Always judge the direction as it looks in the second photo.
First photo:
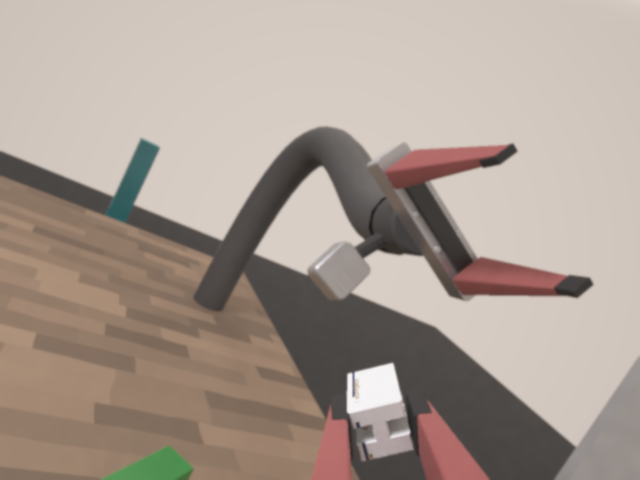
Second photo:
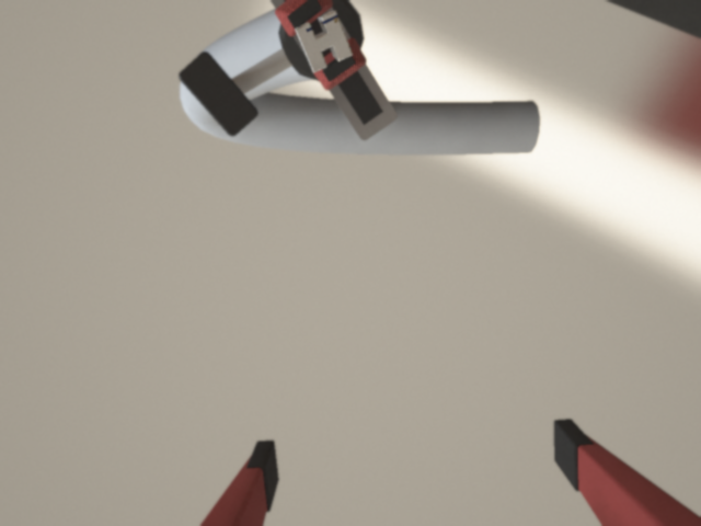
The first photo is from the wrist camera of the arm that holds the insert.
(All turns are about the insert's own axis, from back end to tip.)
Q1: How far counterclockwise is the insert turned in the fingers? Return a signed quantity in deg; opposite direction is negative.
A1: -11
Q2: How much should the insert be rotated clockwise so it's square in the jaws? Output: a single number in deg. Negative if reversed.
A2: -11
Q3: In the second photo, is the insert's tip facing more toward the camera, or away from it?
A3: toward
